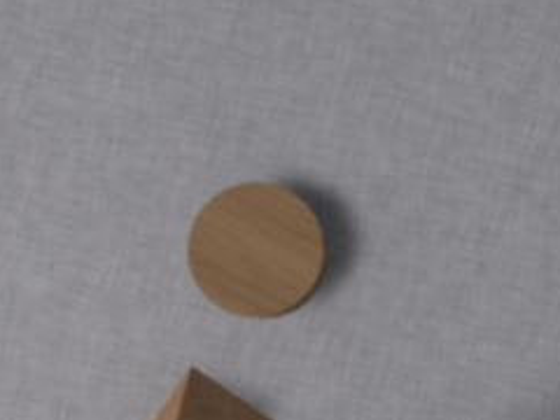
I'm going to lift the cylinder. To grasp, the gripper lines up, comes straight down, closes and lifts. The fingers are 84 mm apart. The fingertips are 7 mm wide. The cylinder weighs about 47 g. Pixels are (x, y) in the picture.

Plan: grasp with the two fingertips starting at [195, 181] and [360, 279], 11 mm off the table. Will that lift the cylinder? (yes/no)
yes
